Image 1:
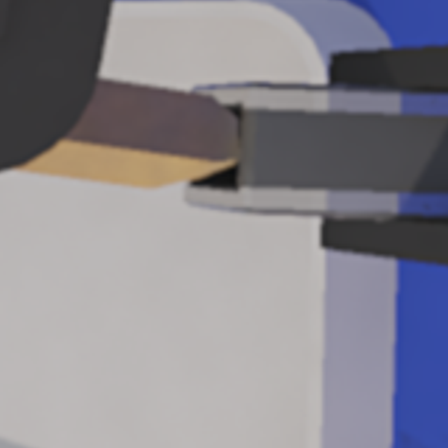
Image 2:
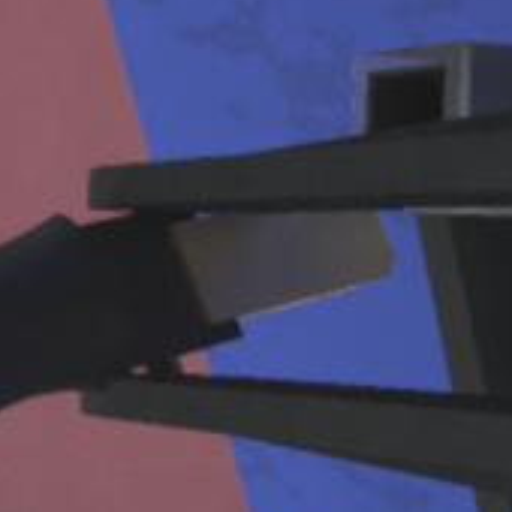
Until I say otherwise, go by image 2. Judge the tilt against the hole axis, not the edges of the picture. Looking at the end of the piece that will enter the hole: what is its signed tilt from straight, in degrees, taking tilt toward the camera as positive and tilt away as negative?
-7°
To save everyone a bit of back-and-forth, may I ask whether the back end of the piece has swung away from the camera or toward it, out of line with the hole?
Toward
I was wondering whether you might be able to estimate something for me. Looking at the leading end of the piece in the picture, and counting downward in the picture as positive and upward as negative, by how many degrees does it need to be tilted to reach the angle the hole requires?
+11°
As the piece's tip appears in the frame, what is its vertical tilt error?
Tip tilted up
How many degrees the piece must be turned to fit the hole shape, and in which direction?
17° clockwise
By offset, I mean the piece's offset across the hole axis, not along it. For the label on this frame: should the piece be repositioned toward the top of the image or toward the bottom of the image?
Top
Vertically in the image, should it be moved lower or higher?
Higher
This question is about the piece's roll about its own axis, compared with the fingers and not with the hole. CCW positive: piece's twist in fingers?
+18°
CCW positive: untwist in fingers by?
-18°
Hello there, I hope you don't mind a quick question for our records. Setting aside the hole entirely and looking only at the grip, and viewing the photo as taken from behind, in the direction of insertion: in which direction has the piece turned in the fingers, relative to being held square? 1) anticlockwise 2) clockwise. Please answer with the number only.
1
